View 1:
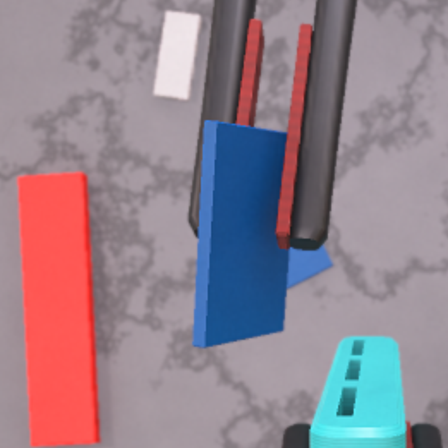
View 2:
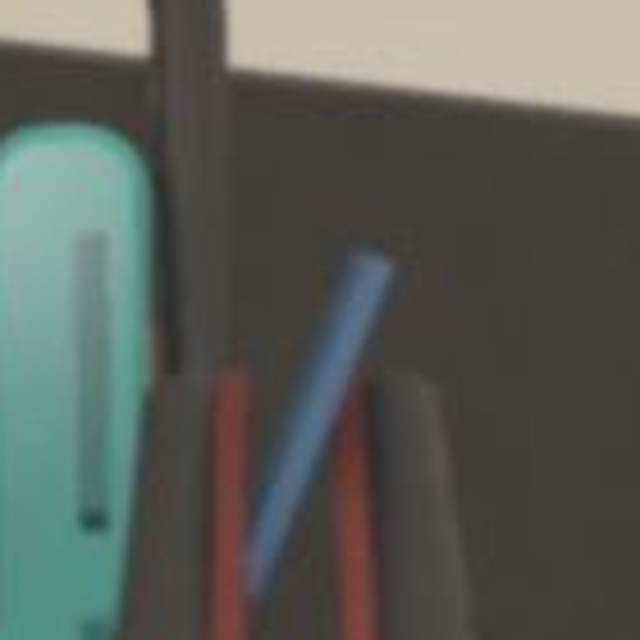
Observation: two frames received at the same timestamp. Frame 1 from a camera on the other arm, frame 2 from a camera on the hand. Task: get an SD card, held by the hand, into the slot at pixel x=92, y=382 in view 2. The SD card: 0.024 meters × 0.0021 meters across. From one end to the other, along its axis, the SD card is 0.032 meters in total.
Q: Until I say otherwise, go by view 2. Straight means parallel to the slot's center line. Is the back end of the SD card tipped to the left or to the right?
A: left

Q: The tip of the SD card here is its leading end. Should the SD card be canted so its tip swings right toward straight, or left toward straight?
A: Left

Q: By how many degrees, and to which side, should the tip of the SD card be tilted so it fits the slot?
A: 5° to the left

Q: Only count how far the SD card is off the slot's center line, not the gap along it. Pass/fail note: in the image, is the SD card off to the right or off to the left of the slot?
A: Off to the right

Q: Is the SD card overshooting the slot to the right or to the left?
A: right

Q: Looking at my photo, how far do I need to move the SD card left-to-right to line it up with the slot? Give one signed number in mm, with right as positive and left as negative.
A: -17 mm

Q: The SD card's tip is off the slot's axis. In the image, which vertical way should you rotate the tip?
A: Up

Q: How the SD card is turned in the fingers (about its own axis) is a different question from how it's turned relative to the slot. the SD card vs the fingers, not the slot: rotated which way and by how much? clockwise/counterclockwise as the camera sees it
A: clockwise, 23°

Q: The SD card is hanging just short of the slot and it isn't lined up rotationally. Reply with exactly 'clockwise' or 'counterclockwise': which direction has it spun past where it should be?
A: clockwise
